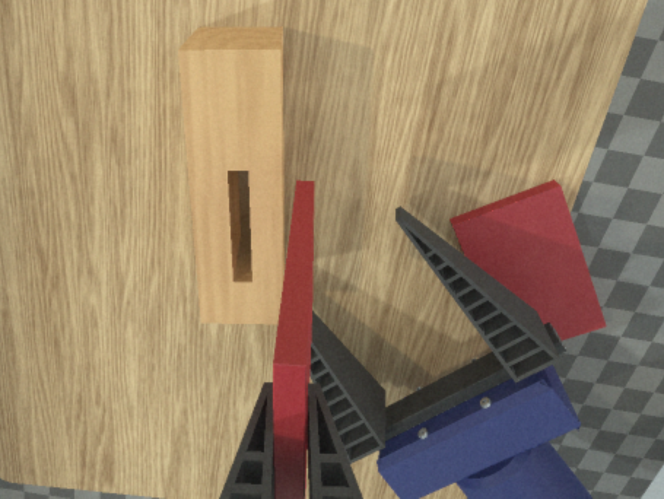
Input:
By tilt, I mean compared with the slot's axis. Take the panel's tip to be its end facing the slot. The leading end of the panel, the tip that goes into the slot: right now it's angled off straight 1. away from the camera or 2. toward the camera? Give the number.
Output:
1
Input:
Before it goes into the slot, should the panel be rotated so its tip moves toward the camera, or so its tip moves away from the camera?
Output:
It should be rotated so its tip moves toward the camera.
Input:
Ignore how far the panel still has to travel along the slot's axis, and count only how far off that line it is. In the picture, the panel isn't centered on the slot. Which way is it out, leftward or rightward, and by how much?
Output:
Rightward, 26.0 mm
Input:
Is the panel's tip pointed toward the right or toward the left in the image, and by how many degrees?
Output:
Toward the right, 3.7°
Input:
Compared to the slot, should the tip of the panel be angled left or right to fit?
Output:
Left.
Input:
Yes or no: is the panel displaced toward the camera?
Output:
Yes
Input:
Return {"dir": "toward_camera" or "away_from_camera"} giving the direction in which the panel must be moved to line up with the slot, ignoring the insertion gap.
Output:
{"dir": "away_from_camera"}
